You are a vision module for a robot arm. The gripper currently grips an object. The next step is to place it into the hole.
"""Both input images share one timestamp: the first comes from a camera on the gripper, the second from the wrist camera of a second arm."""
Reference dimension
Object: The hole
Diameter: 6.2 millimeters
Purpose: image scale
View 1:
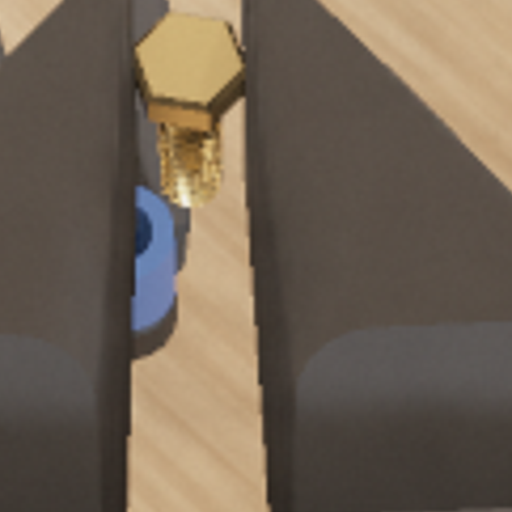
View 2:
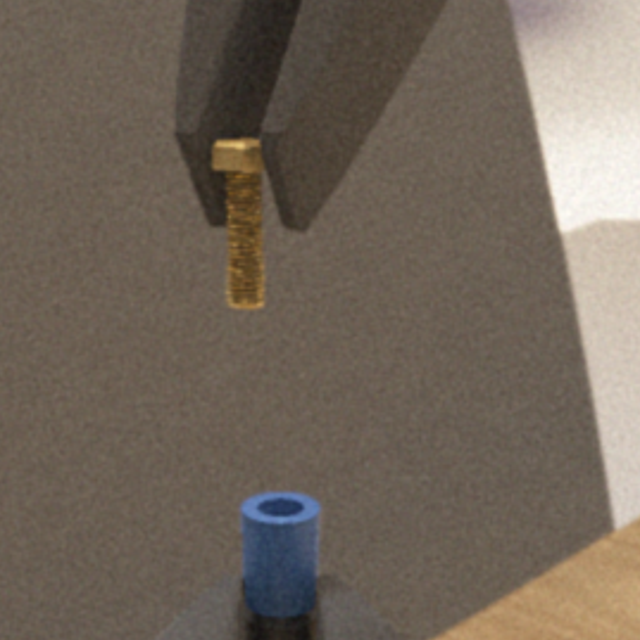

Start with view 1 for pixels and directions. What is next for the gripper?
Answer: Shift the object 6.4 mm to the left and 6.7 mm further from the camera. Then push it straight in.

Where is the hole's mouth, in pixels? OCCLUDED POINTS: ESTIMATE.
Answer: (120, 231)

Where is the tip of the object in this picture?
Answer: (191, 181)

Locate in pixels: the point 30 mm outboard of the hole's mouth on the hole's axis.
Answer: (105, 84)

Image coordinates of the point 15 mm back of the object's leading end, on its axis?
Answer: (189, 96)

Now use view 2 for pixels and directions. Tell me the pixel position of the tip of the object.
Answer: (245, 304)

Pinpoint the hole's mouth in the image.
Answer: (280, 507)

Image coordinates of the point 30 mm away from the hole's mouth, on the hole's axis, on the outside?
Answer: (280, 278)

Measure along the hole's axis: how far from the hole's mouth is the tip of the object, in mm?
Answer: 25.0 mm

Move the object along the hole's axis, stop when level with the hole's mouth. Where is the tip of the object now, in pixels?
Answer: (247, 483)

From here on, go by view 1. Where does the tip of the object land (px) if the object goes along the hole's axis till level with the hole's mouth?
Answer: (193, 293)

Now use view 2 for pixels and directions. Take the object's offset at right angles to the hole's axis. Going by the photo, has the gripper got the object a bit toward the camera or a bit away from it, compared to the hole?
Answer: A bit away from the camera, 8.2 mm.

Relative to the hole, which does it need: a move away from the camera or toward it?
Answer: toward
